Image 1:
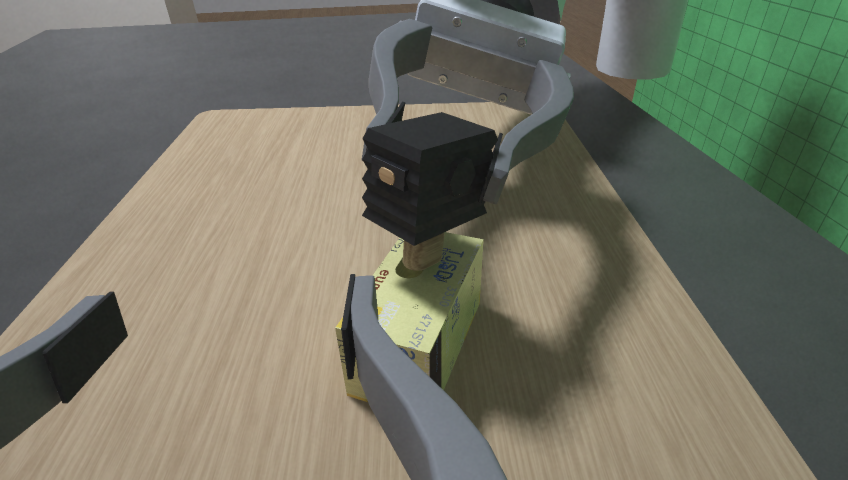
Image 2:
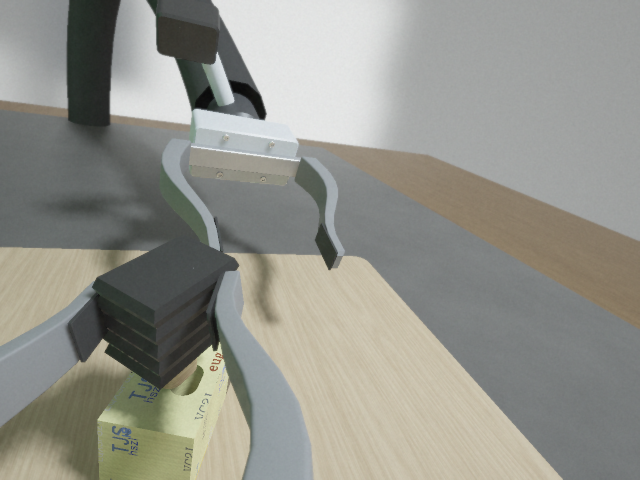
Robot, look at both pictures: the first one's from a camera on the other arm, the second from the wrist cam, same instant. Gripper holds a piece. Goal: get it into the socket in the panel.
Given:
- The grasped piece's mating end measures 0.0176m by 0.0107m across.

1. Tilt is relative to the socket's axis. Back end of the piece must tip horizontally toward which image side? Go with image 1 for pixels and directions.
Left

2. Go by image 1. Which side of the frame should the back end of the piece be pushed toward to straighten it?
Left

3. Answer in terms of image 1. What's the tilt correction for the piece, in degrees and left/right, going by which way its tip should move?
5° right

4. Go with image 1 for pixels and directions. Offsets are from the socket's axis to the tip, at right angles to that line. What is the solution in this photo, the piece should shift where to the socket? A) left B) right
A

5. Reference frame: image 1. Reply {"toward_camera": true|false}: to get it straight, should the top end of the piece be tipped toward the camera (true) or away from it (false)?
{"toward_camera": true}

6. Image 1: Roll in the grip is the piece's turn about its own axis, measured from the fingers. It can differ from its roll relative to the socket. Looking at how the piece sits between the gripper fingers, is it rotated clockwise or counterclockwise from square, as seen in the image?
Clockwise

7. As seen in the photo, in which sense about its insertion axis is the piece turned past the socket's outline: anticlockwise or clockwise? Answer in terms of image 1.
clockwise

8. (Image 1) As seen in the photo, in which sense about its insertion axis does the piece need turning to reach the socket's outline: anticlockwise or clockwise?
anticlockwise

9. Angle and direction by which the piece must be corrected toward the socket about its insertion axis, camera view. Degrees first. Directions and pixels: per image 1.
24° counterclockwise

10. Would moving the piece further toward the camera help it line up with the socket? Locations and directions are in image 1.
No
